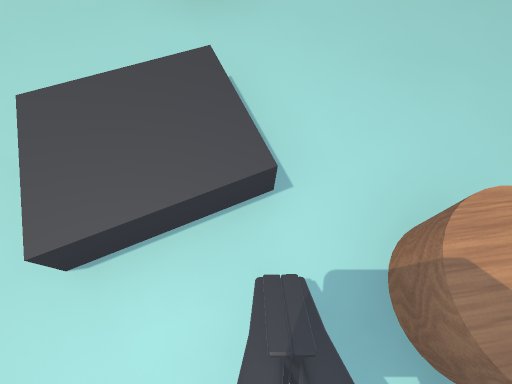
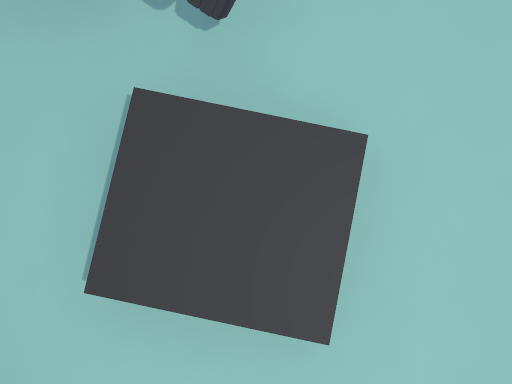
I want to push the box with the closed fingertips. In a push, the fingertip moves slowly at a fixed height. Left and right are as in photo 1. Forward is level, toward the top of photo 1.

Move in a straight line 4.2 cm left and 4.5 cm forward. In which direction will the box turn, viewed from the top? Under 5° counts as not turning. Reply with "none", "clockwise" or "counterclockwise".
none

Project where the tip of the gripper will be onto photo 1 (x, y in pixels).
[176, 176]
